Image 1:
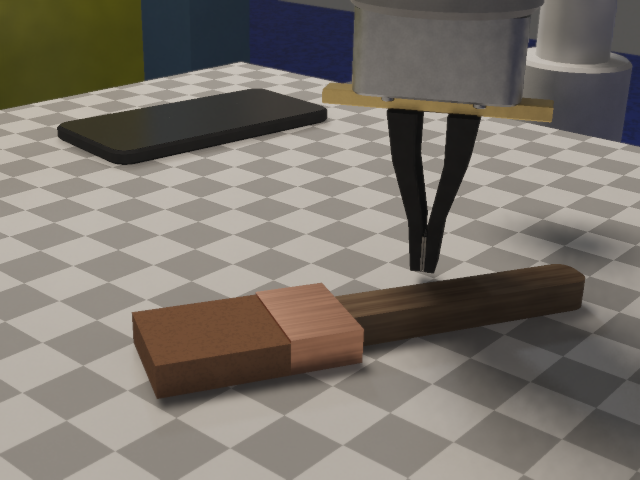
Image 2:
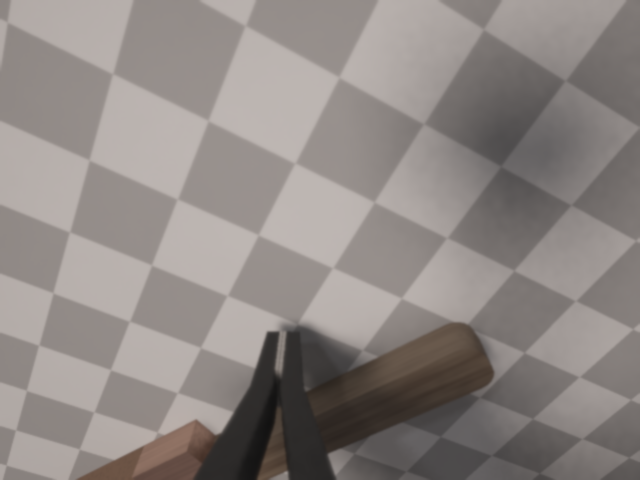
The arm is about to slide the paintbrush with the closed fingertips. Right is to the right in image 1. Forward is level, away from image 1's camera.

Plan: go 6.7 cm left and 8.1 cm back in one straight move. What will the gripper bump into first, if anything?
The paintbrush
